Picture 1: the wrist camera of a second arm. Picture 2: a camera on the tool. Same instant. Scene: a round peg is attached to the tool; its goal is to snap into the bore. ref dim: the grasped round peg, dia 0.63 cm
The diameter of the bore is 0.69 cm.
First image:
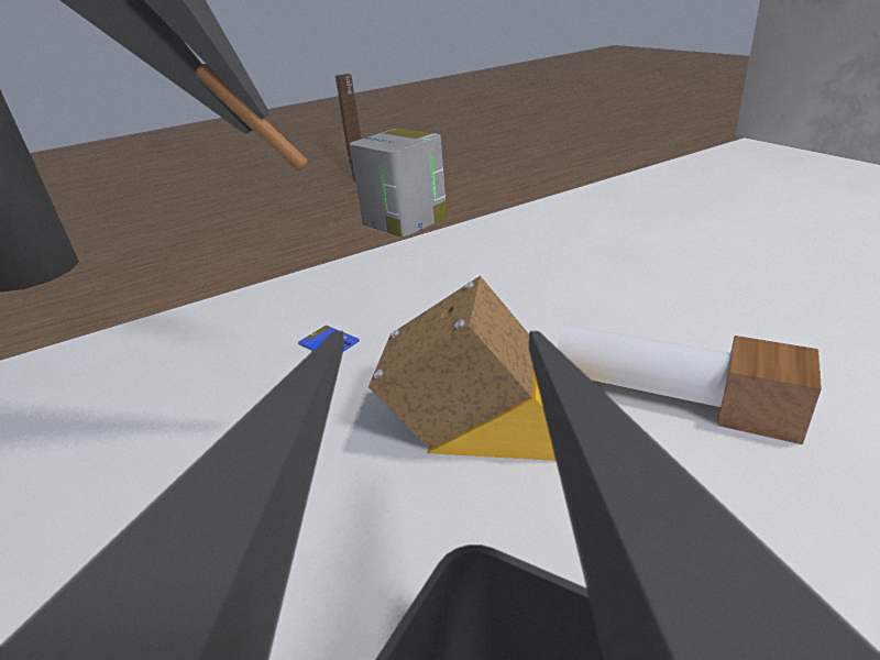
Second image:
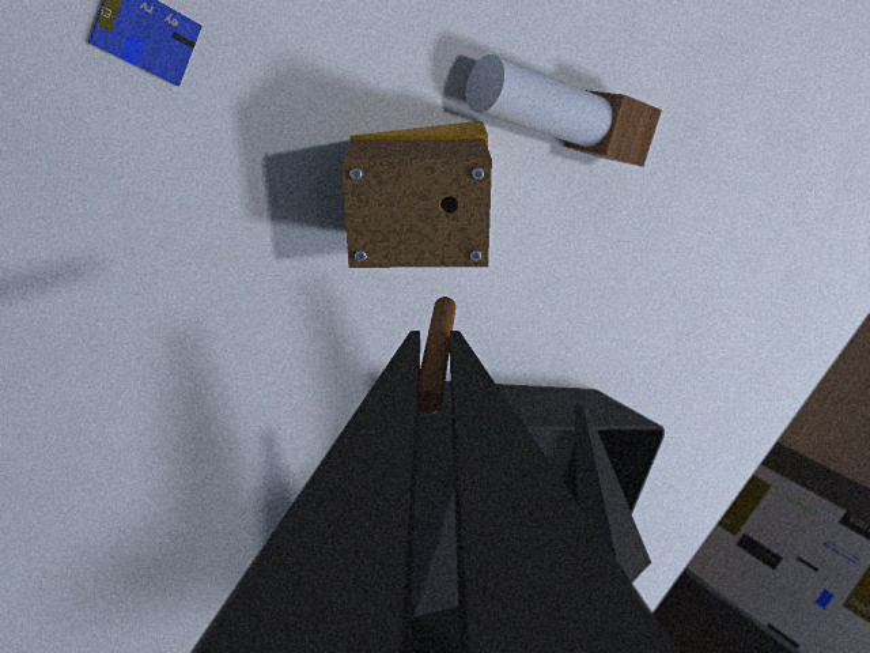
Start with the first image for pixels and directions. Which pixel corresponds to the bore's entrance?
(447, 312)

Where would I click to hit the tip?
(303, 166)

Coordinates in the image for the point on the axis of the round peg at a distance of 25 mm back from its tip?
(254, 120)

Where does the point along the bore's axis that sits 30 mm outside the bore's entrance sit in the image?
(405, 264)

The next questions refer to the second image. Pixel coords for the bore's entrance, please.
(448, 204)

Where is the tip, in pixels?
(445, 305)

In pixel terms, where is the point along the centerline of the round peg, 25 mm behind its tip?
(437, 346)

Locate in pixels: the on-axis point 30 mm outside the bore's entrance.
(450, 226)

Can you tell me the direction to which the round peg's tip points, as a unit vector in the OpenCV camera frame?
[0.09, -0.44, 0.89]

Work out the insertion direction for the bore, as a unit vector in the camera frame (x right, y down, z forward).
[0.00, -0.43, 0.90]

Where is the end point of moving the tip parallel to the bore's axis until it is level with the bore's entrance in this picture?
(442, 217)

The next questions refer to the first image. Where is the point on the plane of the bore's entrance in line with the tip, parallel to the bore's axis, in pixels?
(441, 320)

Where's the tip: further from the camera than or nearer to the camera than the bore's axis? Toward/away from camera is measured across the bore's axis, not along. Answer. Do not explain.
nearer

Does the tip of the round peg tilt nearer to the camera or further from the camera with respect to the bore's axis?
nearer

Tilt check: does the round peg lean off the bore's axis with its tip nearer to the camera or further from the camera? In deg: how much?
2 degrees nearer

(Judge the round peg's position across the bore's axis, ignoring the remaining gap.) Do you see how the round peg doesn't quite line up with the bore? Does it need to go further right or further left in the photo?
It needs to go further right.

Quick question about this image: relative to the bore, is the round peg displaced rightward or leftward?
It's displaced leftward.

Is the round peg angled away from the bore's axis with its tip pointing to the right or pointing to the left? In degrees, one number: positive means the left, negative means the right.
-5

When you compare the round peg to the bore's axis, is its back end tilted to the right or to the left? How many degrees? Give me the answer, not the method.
5 degrees left
